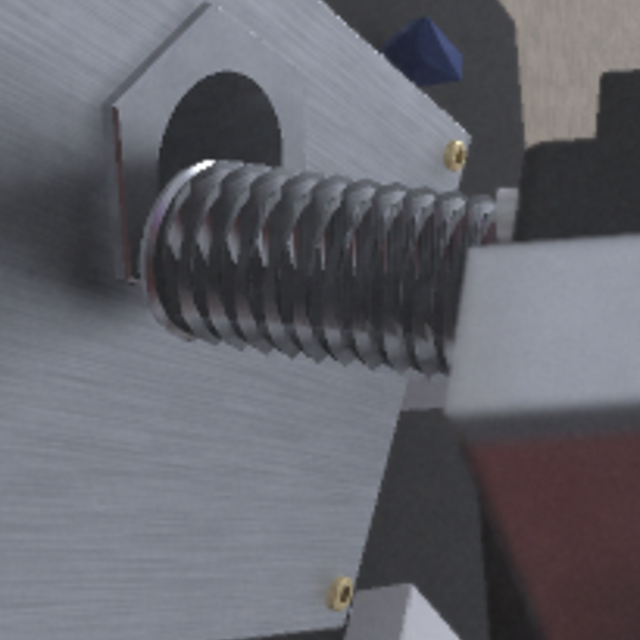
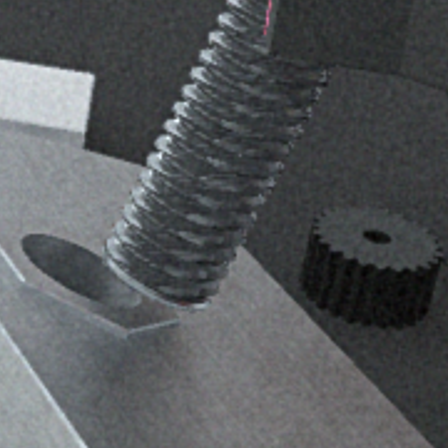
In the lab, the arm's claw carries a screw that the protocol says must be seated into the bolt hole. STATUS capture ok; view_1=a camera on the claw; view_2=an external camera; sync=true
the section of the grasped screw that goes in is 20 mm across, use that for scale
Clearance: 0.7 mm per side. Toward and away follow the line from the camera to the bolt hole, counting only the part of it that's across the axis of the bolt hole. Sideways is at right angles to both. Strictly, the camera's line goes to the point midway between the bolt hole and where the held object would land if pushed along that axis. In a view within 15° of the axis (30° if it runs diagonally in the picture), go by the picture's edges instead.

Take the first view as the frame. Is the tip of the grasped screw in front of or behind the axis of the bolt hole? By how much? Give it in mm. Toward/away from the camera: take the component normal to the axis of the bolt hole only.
in front, 6.3 mm
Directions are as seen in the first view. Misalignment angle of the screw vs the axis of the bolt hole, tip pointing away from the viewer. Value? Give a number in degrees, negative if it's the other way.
-1
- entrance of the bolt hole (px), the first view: (224, 166)
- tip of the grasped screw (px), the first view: (200, 249)
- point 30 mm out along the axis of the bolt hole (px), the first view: (468, 204)
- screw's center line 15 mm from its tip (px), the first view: (327, 268)
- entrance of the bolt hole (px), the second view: (80, 269)
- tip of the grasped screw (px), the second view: (154, 280)
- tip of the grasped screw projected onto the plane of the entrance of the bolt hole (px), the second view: (144, 297)
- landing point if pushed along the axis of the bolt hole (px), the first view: (172, 244)
